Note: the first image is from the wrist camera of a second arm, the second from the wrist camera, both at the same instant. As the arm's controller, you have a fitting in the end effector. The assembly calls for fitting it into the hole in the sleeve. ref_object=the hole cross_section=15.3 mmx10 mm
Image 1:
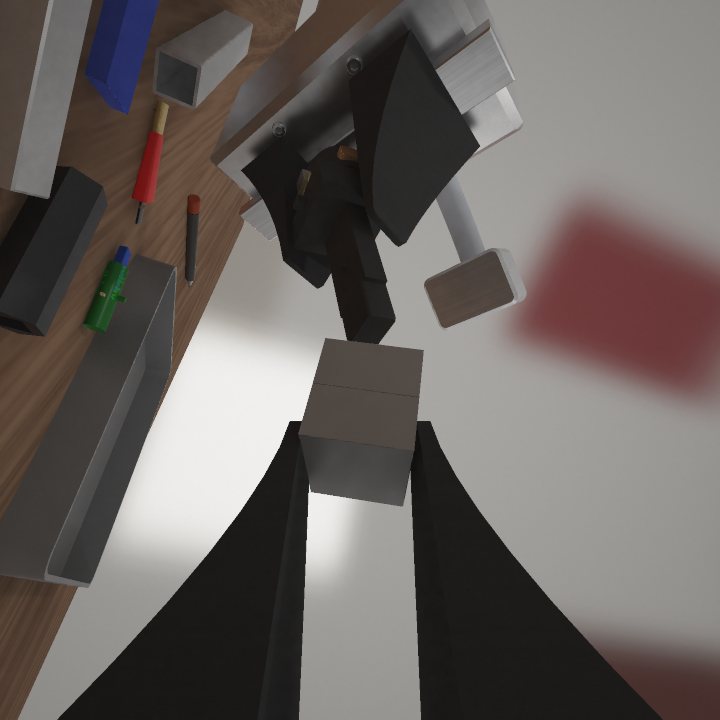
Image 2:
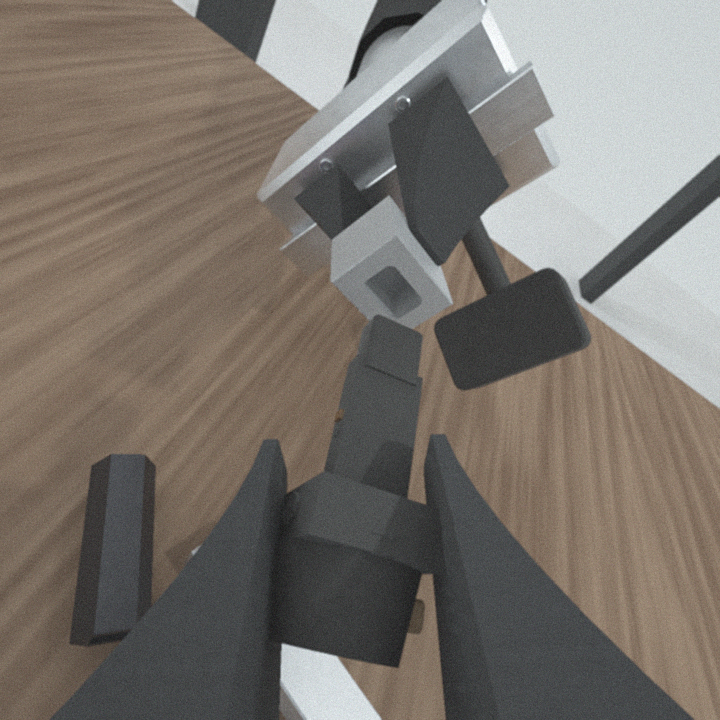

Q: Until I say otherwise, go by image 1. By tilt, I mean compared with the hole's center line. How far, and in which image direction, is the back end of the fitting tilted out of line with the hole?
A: 20.3° to the left
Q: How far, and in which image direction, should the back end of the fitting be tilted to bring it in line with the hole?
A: 20.3° to the right
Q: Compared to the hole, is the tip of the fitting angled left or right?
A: Right.
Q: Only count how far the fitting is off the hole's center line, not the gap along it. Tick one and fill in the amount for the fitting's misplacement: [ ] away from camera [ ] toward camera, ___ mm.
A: Toward camera, 1 mm
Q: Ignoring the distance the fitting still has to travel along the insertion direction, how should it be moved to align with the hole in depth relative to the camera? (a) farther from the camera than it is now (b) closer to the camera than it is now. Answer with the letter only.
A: a
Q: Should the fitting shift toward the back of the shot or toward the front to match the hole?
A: Toward the back
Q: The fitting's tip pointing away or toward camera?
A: away
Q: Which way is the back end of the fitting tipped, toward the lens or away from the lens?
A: Toward the lens
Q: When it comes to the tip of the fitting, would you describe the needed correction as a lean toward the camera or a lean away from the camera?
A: Toward
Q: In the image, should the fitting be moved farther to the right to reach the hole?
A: Yes
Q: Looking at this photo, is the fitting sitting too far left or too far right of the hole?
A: It's sitting too far left.
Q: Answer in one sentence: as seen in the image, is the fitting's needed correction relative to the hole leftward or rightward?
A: Its needed correction is rightward.
